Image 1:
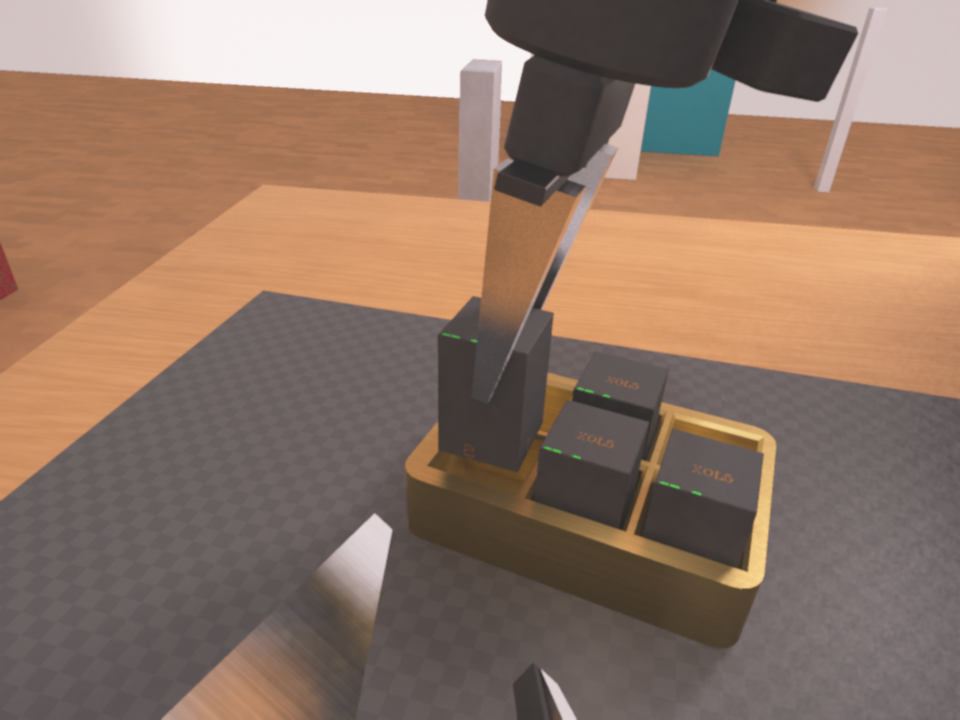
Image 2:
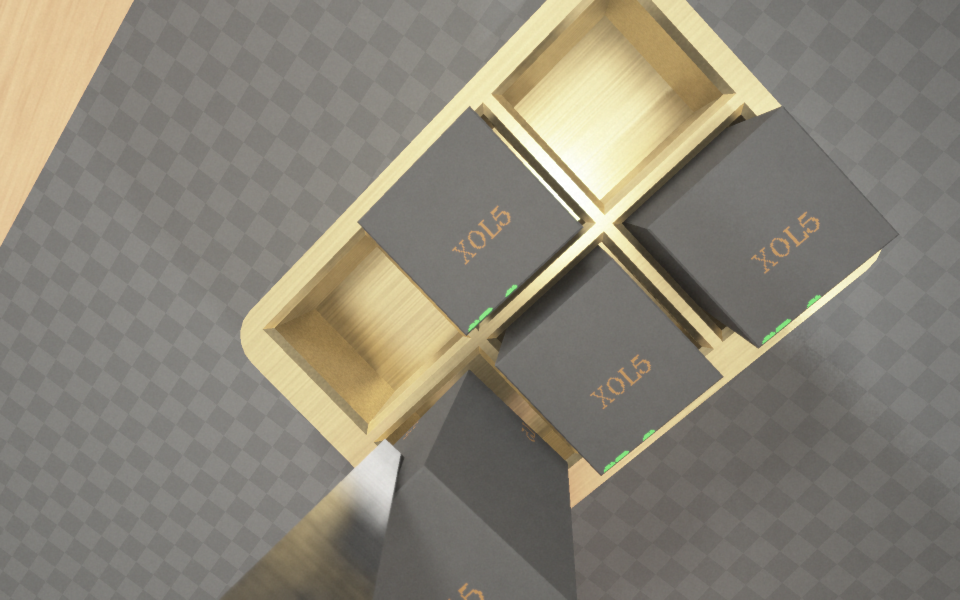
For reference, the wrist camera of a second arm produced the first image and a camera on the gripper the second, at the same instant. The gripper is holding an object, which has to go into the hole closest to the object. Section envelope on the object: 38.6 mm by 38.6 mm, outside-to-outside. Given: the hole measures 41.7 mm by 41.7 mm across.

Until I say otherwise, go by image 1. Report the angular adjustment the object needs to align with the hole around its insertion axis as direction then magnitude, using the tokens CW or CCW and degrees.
CW 2.7
